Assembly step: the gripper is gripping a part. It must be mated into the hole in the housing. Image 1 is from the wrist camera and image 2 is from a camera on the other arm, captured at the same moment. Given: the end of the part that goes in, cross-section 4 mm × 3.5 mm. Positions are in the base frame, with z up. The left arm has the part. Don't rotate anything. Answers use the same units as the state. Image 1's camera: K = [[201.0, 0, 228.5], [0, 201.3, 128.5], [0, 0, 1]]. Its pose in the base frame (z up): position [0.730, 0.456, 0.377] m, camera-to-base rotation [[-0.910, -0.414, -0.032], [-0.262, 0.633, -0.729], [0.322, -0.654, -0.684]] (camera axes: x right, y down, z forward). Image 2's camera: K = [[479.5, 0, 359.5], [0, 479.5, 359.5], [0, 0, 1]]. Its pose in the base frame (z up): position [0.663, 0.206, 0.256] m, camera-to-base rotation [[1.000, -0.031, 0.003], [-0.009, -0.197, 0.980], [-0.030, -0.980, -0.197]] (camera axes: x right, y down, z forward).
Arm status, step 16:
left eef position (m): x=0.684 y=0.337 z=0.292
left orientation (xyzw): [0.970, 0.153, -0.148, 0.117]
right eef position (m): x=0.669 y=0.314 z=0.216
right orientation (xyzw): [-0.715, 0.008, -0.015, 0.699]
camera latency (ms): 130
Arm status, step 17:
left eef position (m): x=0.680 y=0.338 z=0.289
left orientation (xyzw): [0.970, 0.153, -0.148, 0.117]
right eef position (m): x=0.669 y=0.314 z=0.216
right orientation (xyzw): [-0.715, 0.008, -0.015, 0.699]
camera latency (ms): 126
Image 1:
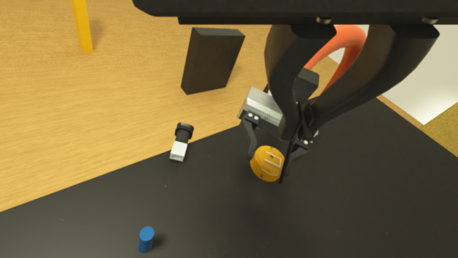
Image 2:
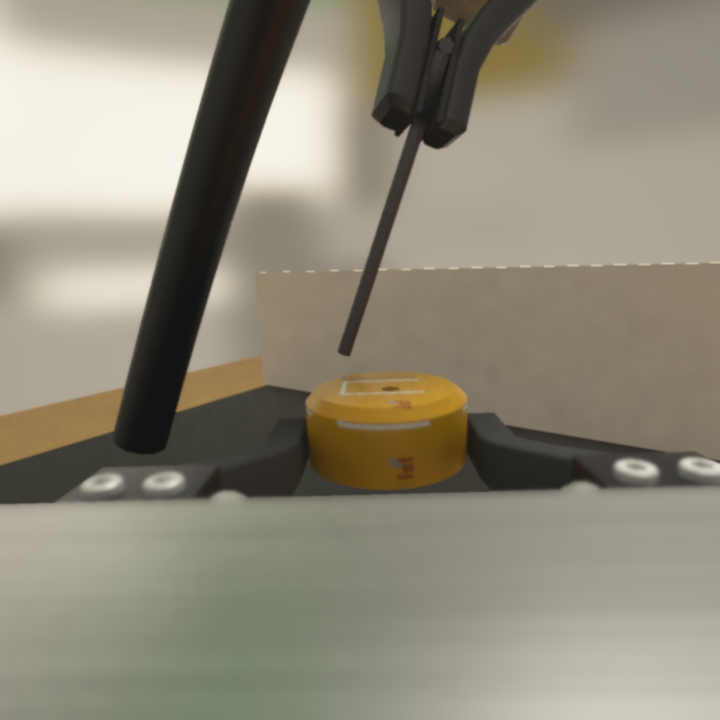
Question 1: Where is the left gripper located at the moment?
x=0.680 y=0.338 z=0.289
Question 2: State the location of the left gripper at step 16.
x=0.684 y=0.337 z=0.292
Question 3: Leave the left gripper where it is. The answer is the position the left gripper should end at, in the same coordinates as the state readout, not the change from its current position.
x=0.680 y=0.338 z=0.289
